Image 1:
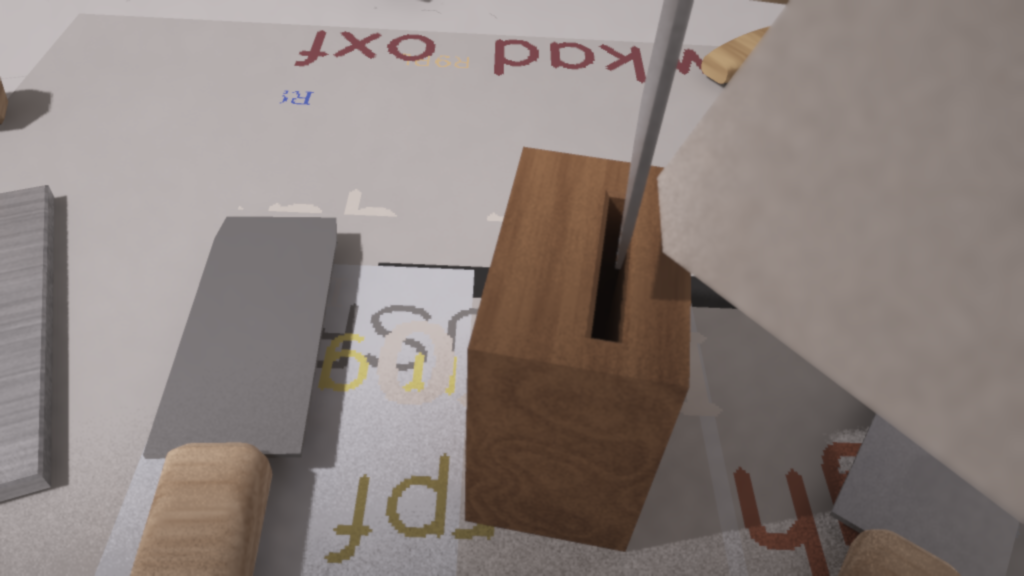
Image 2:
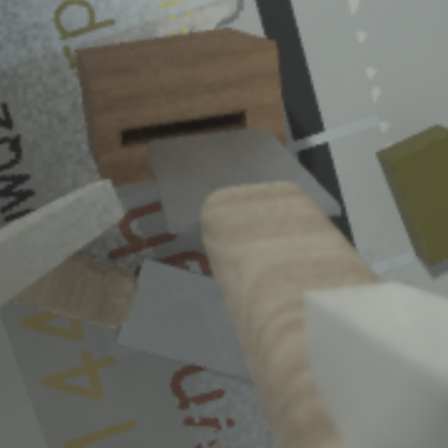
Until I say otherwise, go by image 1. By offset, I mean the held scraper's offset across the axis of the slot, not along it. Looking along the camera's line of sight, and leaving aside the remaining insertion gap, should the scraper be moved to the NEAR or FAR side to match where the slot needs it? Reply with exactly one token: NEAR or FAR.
NEAR

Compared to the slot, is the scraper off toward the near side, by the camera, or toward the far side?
Toward the far side, 3 mm.

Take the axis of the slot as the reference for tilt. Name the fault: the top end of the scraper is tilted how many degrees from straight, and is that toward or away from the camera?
5 degrees toward the camera
